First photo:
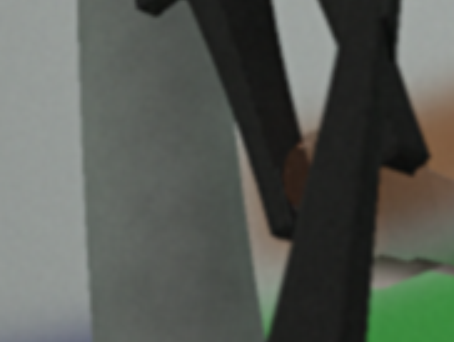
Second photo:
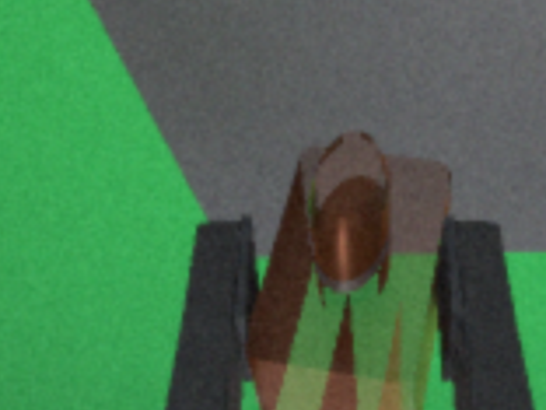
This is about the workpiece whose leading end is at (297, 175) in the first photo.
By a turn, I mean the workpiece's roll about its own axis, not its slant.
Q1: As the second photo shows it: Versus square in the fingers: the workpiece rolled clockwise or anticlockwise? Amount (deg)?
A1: 12° clockwise
